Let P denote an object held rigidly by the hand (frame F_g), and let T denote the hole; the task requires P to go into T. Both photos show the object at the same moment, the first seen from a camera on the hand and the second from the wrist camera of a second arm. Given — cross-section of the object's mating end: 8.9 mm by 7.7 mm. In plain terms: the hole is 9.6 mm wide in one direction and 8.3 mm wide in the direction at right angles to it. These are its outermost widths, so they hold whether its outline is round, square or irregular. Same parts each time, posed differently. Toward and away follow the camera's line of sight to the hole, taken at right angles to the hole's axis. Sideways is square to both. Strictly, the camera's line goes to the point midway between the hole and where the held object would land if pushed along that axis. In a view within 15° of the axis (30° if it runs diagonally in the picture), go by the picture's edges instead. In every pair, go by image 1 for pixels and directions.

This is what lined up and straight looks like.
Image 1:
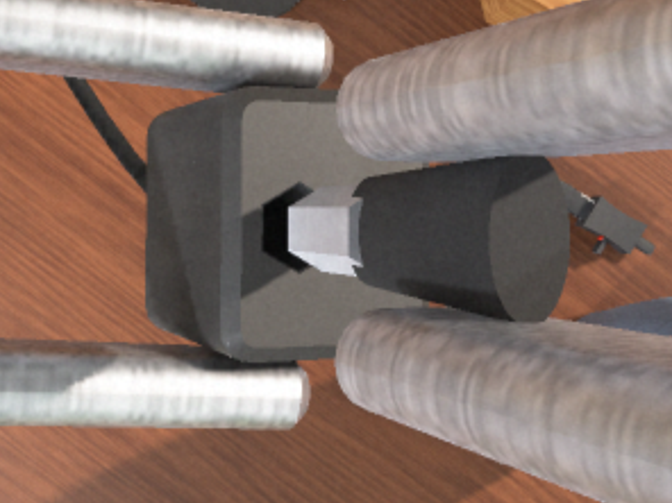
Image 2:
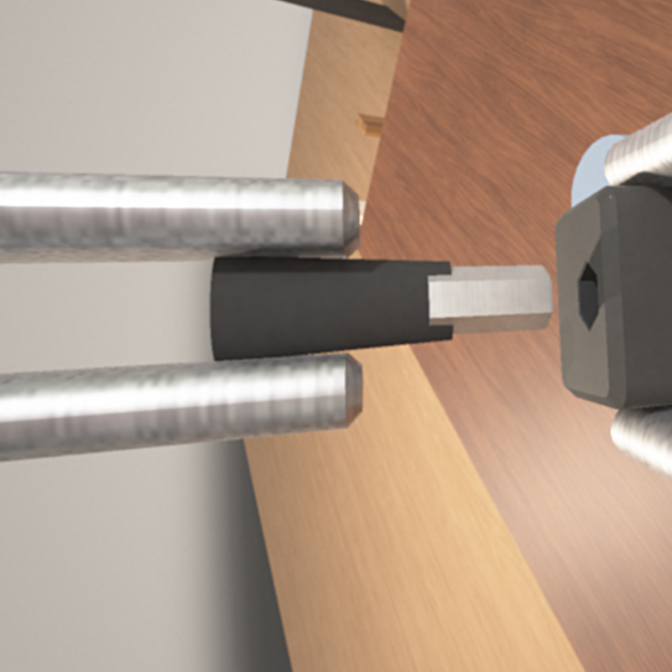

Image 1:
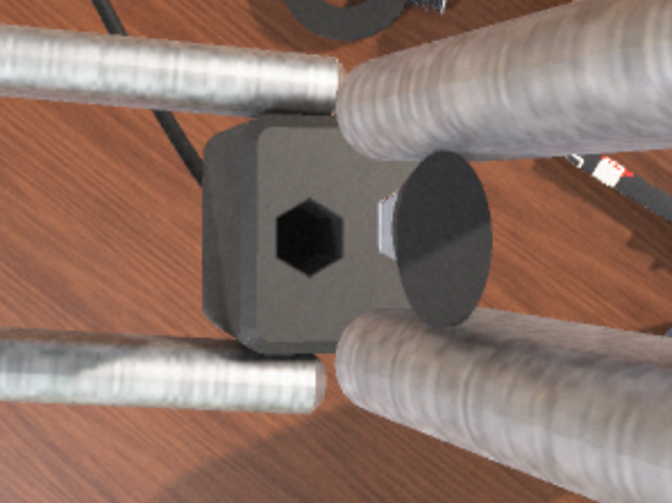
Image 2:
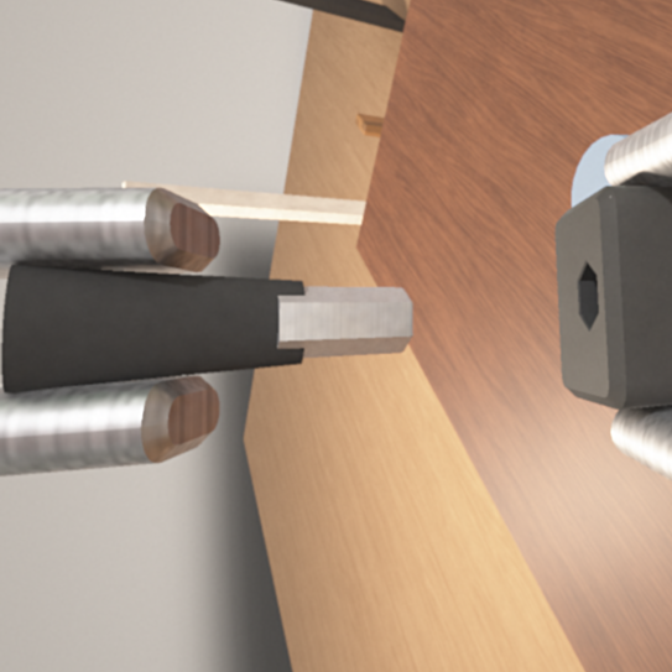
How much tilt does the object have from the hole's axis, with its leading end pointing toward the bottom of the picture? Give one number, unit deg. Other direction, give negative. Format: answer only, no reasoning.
-1

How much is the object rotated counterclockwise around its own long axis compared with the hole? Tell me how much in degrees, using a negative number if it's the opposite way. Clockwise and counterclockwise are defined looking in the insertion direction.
0

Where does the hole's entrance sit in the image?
x=309, y=237

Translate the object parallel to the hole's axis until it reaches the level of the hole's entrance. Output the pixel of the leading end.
x=350, y=220

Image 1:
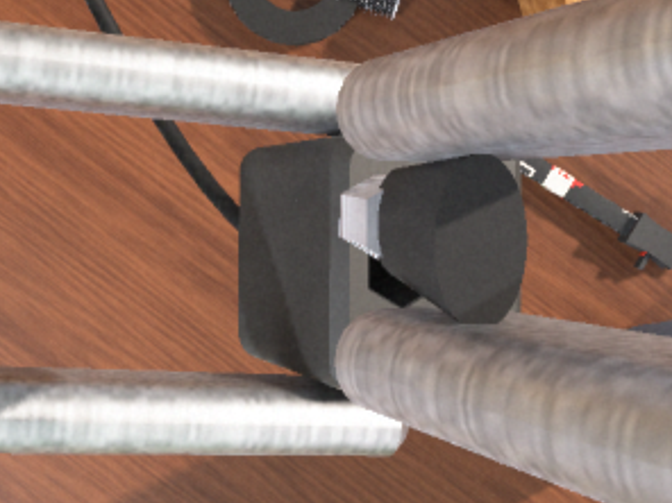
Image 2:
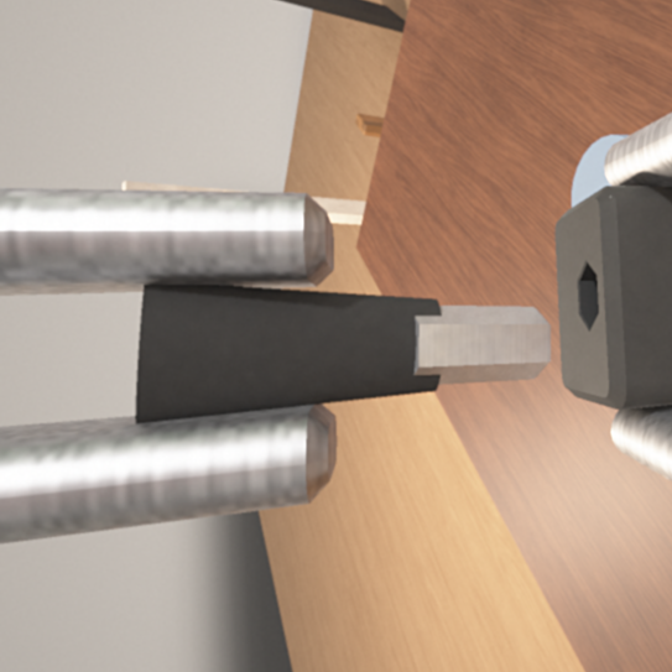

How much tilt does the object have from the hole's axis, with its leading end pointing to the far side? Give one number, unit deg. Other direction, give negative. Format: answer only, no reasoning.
14

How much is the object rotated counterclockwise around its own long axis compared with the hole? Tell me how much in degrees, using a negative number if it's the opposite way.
0

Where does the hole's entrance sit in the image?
x=402, y=266

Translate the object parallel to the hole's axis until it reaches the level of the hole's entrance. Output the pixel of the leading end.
x=339, y=215

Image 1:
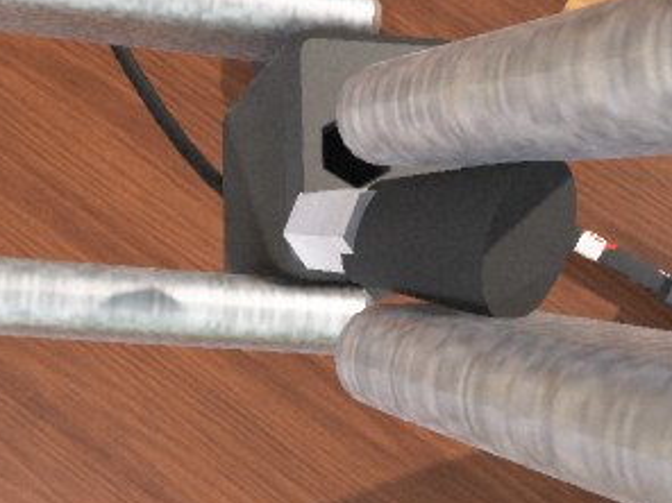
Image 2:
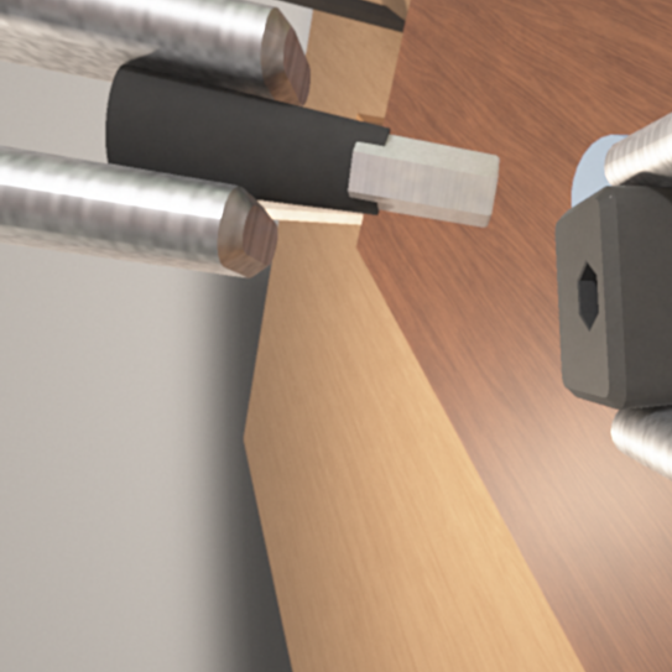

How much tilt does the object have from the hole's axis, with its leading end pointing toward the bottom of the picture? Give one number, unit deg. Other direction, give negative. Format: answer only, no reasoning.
-11

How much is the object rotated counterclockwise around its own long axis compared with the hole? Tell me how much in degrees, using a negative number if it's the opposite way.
-21

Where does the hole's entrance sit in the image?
x=356, y=149

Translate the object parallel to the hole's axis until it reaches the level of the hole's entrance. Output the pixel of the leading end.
x=283, y=249

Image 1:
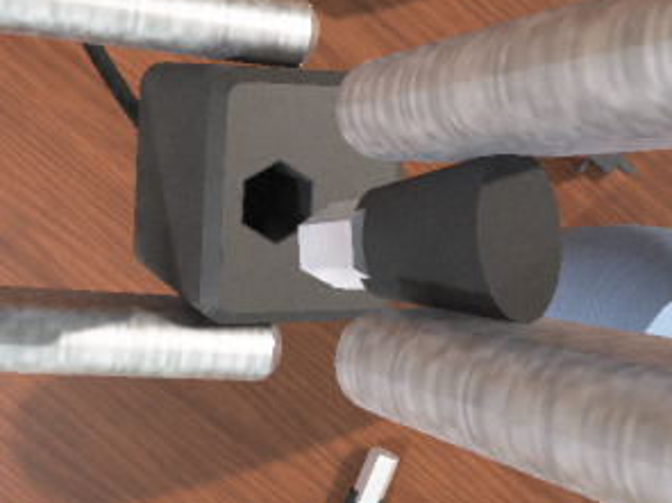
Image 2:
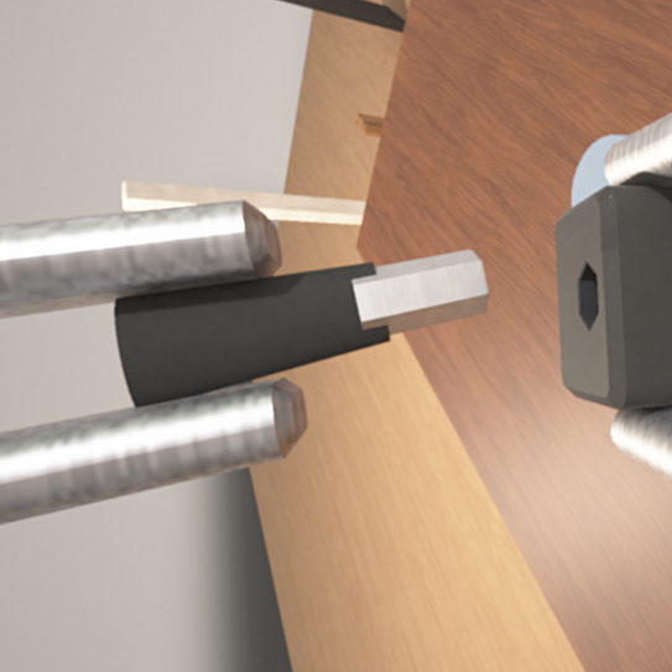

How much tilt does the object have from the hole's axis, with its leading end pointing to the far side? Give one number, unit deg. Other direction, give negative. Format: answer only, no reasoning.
7

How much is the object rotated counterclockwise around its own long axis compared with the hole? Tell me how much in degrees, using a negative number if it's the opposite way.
3

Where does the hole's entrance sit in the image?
x=277, y=202

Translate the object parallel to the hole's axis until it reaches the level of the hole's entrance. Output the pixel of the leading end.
x=282, y=224

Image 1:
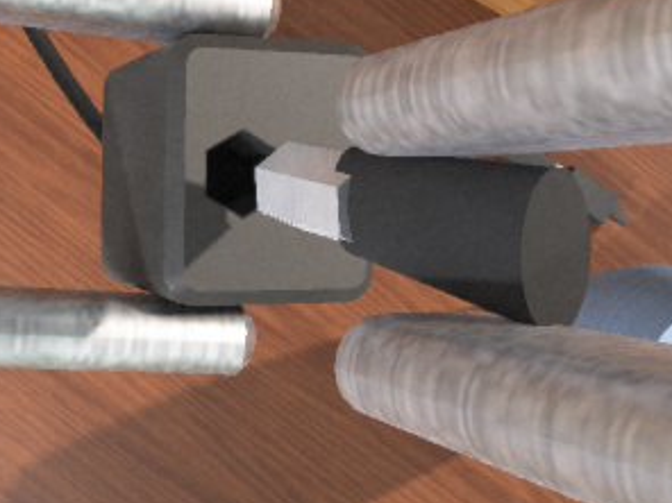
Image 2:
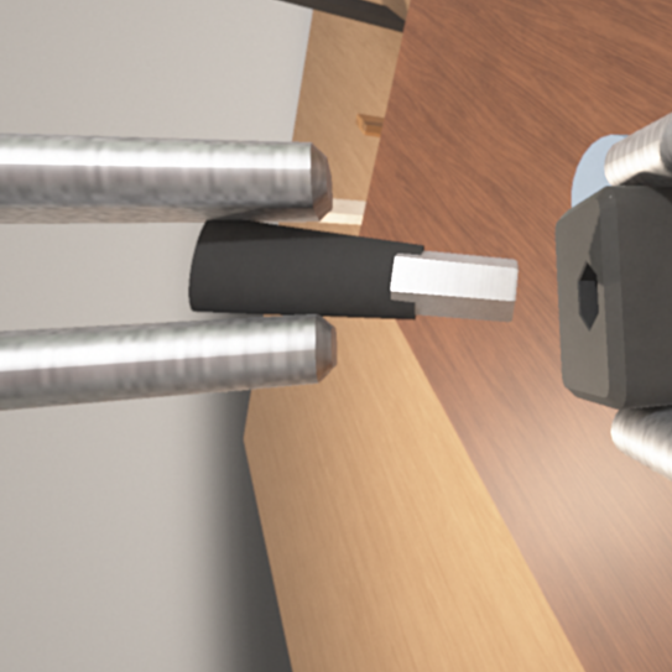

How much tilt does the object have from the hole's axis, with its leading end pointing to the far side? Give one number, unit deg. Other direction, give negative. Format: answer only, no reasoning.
-9

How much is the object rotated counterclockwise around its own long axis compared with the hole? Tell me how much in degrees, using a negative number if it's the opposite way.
8

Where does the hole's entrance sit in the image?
x=243, y=173

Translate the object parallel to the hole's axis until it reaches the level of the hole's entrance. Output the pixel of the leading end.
x=255, y=183
